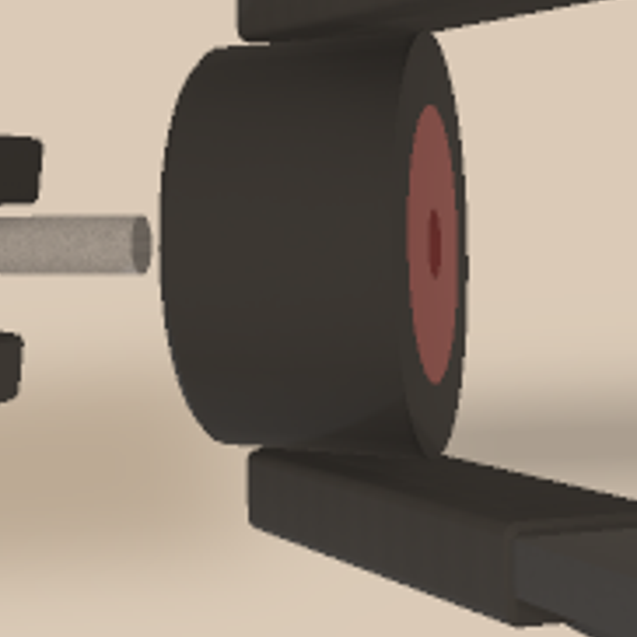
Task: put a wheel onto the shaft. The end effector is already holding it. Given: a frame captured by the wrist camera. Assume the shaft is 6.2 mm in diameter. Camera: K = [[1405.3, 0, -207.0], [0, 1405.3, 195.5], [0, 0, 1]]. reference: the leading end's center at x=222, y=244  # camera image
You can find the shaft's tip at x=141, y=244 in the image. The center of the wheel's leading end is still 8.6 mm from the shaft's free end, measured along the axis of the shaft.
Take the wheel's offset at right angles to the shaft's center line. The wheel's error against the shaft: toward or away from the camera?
Toward
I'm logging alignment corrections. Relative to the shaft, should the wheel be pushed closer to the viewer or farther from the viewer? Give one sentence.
It should be pushed farther from the viewer.
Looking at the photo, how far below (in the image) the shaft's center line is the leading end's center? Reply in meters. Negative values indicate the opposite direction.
0.000
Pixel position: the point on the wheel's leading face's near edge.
x=155, y=244
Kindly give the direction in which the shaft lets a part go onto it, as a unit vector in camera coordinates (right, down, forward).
[-0.83, 0.02, 0.55]
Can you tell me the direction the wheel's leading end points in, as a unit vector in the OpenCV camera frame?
[-0.83, 0.02, 0.55]
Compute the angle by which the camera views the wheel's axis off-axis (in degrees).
73
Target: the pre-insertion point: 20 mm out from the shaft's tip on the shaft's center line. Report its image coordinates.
x=349, y=244
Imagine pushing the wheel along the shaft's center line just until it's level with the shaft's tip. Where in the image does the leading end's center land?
x=136, y=244
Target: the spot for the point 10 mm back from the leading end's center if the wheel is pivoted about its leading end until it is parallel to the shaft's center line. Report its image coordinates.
x=329, y=244
